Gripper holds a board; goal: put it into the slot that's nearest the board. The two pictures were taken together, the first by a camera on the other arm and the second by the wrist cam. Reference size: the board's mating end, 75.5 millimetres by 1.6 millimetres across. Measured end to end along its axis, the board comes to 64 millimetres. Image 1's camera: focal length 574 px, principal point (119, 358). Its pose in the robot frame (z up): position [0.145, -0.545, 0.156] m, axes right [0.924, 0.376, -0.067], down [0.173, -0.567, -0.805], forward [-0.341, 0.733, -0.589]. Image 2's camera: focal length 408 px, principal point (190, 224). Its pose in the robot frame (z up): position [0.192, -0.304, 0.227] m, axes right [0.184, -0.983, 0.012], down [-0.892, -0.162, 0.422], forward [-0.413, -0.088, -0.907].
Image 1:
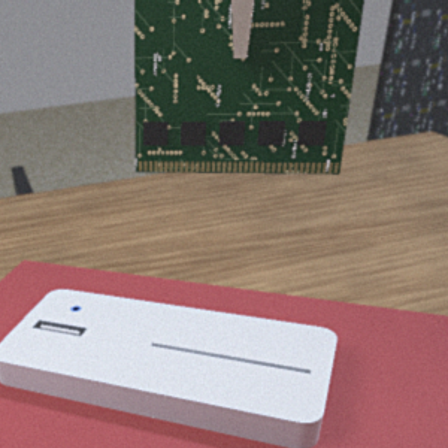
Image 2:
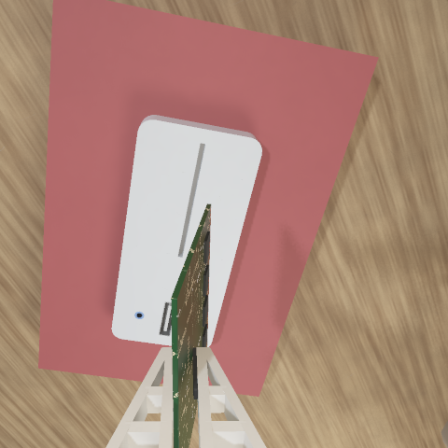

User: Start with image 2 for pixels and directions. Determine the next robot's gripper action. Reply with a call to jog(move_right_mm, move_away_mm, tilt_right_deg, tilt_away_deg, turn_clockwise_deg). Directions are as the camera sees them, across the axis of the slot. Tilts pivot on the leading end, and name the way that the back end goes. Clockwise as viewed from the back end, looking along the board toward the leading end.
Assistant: jog(-5.7, -1.4, 11, 1, 10)
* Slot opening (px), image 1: (227, 357)
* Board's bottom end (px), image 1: (234, 173)
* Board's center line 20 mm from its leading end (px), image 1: (237, 115)
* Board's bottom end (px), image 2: (207, 286)
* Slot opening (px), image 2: (190, 203)
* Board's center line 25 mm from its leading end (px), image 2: (197, 324)
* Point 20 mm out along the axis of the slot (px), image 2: (191, 217)
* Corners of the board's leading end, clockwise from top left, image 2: (207, 207), (211, 207), (207, 353), (203, 353)
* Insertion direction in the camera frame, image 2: [-0.01, -0.42, 0.91]
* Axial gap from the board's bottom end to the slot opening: 90.3 mm
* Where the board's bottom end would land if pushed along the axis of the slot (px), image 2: (200, 205)
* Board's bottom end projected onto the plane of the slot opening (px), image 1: (224, 364)
